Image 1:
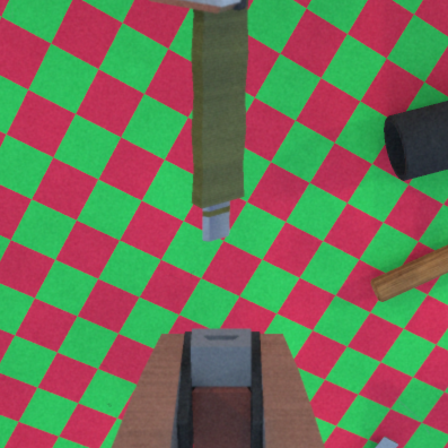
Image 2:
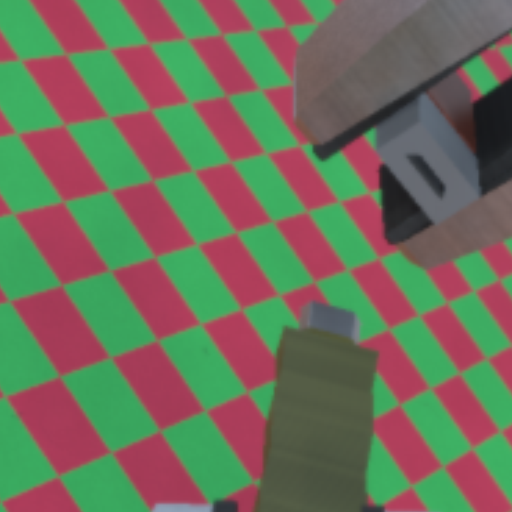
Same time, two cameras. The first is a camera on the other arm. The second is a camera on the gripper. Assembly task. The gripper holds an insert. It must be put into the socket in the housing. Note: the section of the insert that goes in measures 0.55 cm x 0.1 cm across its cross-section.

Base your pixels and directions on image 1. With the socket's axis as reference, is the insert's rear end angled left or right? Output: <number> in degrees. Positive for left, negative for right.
-1
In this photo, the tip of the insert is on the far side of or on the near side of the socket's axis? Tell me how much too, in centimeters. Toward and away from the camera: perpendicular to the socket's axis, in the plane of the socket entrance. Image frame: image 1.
1.12 cm to the far side
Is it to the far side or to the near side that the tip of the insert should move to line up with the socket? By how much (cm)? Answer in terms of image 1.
1.12 cm to the near side
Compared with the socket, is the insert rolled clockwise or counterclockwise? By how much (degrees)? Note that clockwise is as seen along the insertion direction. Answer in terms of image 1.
37° counterclockwise
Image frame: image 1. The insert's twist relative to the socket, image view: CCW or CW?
CCW
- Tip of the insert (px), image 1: x=217, y=237
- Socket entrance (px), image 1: x=221, y=337
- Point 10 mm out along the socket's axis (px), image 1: x=220, y=284
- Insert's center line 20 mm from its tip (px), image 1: x=219, y=120
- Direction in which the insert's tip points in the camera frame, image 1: [-0.02, 0.89, 0.46]
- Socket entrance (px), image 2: x=428, y=174
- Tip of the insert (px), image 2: x=332, y=310
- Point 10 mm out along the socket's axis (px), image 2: x=430, y=227
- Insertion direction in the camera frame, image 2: [0.03, -0.53, 0.85]
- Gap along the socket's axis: 1.22 cm
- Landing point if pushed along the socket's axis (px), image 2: x=335, y=242
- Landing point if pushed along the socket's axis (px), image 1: x=218, y=300
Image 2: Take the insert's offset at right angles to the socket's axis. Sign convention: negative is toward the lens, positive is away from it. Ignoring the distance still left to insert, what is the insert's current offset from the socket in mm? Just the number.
7.1
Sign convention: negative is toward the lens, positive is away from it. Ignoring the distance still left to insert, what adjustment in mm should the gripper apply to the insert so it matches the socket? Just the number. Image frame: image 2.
-7.1
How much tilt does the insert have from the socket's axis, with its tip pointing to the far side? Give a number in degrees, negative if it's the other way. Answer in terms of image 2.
0
